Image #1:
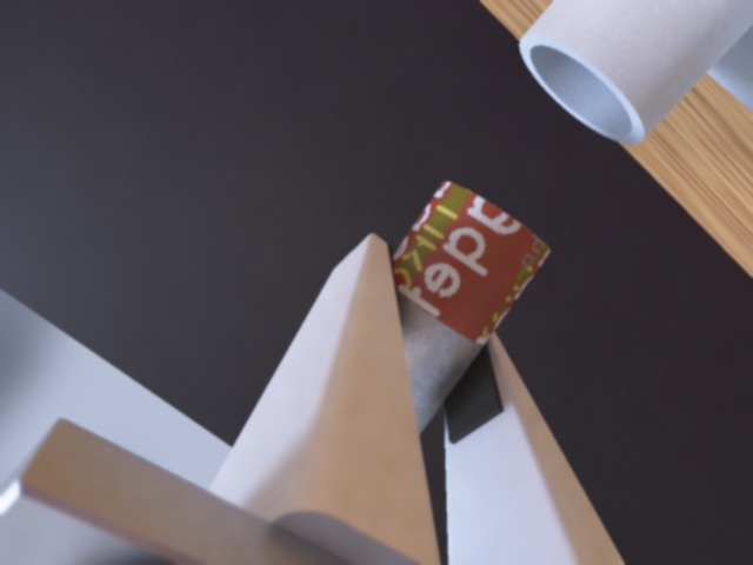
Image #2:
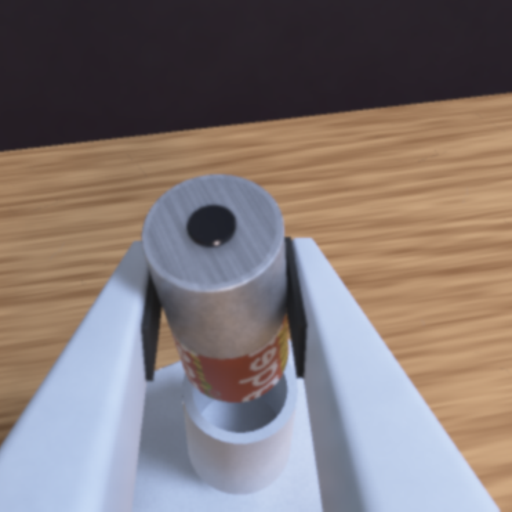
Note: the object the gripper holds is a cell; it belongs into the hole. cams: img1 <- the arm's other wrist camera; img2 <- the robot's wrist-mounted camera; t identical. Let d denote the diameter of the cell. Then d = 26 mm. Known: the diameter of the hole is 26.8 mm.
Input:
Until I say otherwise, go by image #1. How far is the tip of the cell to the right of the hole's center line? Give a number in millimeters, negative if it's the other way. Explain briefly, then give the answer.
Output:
Leading end at [496, 215], hole at [579, 91]
Gap along the axis ≈ 30.1 mm
Pushed straight in, it lands at [603, 99]
Its miss has a component of 23.1 px right
Scale that way ≈ 4.96 px/mm
Offset = 23.1 / 4.96 = 4.7 mm
So: 4.7
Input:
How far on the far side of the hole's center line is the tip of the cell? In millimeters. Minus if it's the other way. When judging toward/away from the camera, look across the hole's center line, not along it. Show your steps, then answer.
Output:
Image #1: leading end at [496, 215], hole at [579, 91]
Image #2: leading end at [234, 349], hole at [239, 386]
Let g be the gap along the axis, d the offset away from image #1's camera, and s the offset to the right in image #1
s ≈ 4.7 mm
In image #1 it looks 27.2 mm out along the axis: 0.96 g + 0.29 d - 0.01 s = 27.2
In image #2 it looks 8.4 mm out along the axis: 0.49 g + 0.77 d - 0.41 s = 8.4
Solving: g = 30.1 mm, d = -5.8 mm
So: -5.8
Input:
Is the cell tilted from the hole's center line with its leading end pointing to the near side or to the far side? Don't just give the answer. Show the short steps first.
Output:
If it were straight, the cell would be seen about 87° from end-on
It's seen about 83° from end-on
Its rear end leans 87 - 83 = 4° to the near side, so its leading end points to the far side
So: far side
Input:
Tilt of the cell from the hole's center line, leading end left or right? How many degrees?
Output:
left, 8 deg
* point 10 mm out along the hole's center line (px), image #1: [544, 129]
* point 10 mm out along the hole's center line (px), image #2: [240, 367]
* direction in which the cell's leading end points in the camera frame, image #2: [0.09, 0.64, 0.76]
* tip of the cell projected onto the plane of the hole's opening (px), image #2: [234, 411]
